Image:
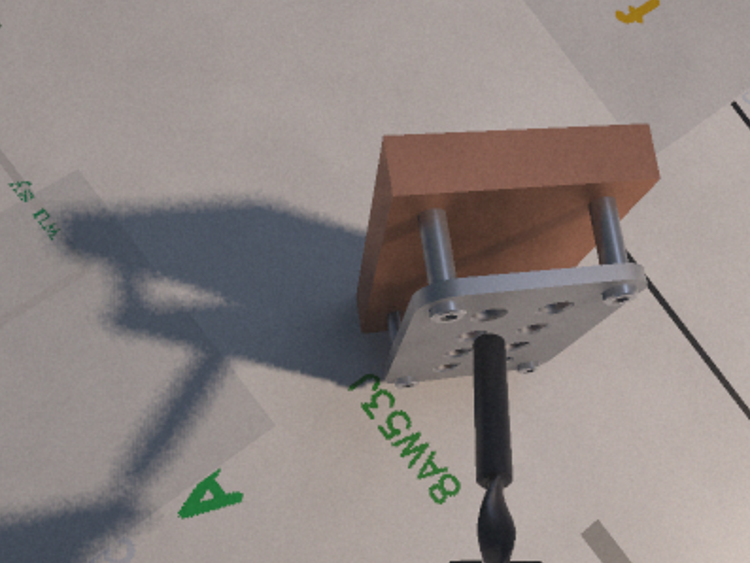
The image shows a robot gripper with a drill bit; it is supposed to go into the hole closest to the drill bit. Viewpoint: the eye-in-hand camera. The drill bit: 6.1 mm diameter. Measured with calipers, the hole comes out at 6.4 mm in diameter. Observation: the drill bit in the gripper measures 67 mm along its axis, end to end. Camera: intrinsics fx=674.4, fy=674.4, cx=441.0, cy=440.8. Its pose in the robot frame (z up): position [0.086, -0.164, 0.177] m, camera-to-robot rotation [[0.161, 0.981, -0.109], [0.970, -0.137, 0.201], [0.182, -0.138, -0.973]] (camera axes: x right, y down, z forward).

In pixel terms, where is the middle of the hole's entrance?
[488, 315]
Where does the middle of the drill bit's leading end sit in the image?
[488, 341]
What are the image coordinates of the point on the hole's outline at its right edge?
[505, 312]
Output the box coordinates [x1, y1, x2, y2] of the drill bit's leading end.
[475, 333, 501, 350]
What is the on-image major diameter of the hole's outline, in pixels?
34
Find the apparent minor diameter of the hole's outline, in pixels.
10
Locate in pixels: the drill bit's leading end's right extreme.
[501, 340]
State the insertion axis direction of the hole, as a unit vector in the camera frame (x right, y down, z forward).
[-0.16, -0.98, 0.11]
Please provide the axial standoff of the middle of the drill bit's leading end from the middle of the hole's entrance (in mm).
4.3
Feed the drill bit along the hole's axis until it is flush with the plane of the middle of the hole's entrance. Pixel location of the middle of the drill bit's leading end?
[485, 320]
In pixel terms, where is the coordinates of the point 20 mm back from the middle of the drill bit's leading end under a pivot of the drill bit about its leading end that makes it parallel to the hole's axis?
[507, 446]
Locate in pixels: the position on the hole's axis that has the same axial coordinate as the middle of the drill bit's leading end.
[492, 337]
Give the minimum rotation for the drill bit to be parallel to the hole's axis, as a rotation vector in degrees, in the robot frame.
[0, 24, 14]
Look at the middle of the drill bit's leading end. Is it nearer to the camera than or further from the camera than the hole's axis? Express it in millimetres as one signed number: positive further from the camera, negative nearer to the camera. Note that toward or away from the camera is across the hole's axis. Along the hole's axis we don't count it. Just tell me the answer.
2.6
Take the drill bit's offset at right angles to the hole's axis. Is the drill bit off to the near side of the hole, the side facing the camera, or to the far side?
far
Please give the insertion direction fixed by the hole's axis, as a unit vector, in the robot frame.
[-1.00, 0.00, 0.00]
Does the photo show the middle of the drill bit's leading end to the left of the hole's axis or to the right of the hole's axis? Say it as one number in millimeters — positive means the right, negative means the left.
-0.7
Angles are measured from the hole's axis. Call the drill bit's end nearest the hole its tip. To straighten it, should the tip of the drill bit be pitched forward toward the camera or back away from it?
The tip should be pitched forward toward the camera.
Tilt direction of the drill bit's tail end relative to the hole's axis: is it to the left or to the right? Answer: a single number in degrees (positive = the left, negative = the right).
6
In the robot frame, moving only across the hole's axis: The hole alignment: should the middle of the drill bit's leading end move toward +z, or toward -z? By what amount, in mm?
2.7 mm +z
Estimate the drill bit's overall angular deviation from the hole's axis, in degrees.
27
